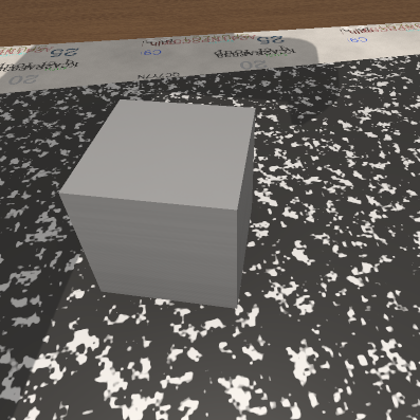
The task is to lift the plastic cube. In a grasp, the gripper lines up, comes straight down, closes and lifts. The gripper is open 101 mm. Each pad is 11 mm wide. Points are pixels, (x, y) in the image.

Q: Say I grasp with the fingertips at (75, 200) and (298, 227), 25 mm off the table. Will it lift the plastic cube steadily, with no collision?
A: Yes
